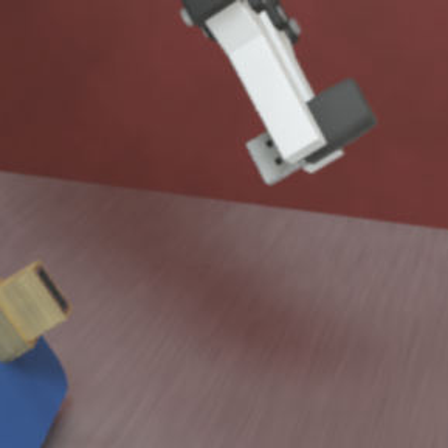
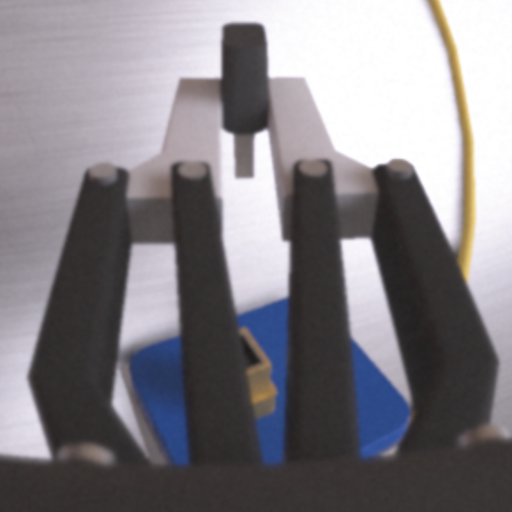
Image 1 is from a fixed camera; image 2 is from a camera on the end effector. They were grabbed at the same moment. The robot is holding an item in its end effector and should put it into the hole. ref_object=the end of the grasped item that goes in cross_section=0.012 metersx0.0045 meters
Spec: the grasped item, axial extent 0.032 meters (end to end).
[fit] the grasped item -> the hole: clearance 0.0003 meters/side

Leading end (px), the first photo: (258, 164)
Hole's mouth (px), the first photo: (52, 289)
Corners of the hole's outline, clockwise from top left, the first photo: (41, 267), (67, 304), (63, 310), (37, 273)
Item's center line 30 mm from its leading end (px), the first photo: (356, 105)
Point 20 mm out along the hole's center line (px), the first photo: (111, 253)
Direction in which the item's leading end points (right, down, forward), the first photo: [-0.84, 0.46, 0.29]
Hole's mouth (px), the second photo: (244, 350)
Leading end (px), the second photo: (243, 164)
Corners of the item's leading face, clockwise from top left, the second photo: (233, 150), (252, 149), (254, 179), (234, 179)
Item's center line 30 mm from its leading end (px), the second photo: (244, 43)
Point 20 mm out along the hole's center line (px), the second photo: (245, 304)
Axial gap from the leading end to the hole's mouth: 67 mm
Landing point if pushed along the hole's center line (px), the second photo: (241, 352)
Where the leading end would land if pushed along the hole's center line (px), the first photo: (53, 287)
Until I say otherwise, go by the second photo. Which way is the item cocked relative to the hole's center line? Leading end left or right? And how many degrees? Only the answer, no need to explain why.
0°
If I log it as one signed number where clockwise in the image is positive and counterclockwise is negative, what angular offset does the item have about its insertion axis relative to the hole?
25°
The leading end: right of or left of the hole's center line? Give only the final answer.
Left
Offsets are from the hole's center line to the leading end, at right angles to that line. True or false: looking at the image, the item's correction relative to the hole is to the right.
True
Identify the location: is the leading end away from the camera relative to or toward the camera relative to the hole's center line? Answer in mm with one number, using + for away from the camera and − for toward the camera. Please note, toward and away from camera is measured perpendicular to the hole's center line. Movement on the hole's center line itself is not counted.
-1
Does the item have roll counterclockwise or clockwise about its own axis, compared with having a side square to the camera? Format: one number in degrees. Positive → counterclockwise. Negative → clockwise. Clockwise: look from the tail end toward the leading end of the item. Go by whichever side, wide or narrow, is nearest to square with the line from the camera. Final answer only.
+3
